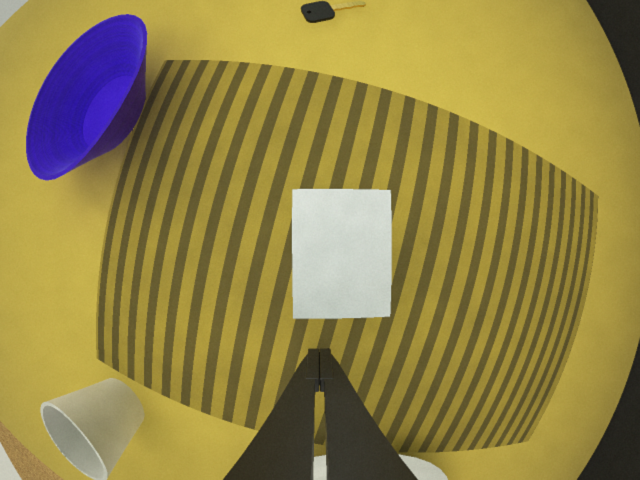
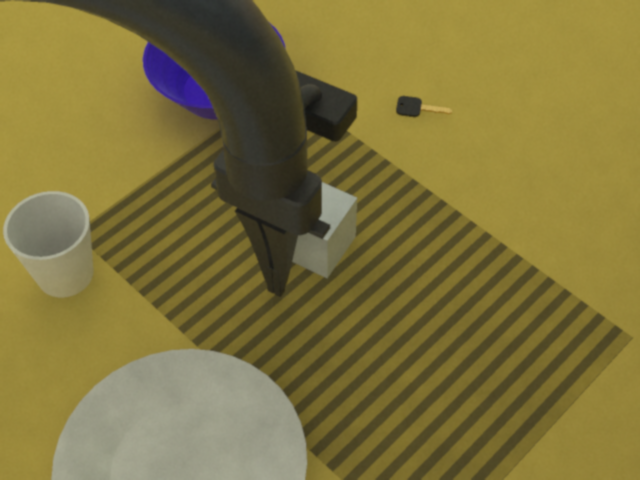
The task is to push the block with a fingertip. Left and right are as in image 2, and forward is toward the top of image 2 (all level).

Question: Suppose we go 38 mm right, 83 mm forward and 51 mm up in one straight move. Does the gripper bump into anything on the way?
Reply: Yes
